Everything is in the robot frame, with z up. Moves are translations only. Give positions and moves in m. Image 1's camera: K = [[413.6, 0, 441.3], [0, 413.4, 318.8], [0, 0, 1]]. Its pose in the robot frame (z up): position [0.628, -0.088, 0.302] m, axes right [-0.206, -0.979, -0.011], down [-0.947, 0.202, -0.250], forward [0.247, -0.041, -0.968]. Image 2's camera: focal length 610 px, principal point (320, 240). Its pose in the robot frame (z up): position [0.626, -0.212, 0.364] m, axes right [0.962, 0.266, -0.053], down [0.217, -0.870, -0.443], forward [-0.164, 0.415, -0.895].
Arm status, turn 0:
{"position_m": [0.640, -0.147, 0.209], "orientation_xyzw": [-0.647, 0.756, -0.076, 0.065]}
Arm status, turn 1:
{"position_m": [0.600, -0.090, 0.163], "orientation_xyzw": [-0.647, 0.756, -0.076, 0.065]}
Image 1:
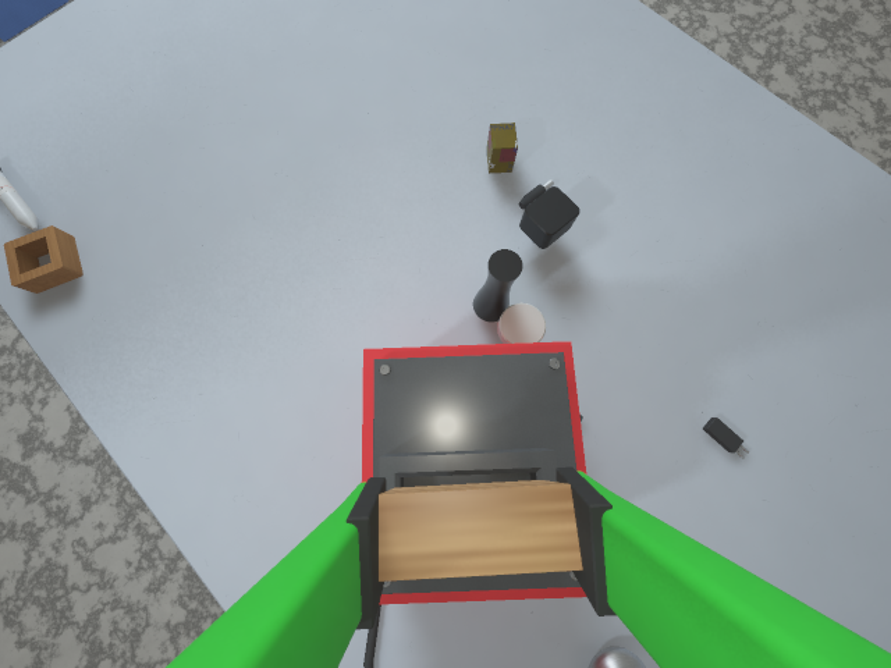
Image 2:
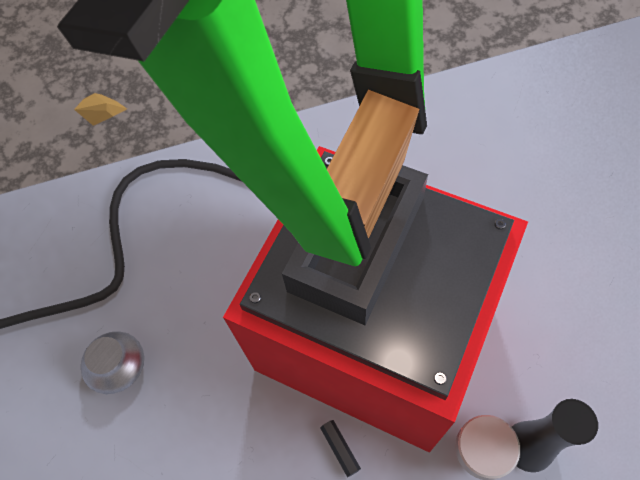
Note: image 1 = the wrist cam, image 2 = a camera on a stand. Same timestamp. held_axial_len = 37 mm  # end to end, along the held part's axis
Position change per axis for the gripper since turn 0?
[-0.040, 0.057, -0.046]
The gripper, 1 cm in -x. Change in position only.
[-0.010, 0.000, 0.000]
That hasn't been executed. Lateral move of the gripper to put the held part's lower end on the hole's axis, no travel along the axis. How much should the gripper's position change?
[0.000, -0.001, 0.000]
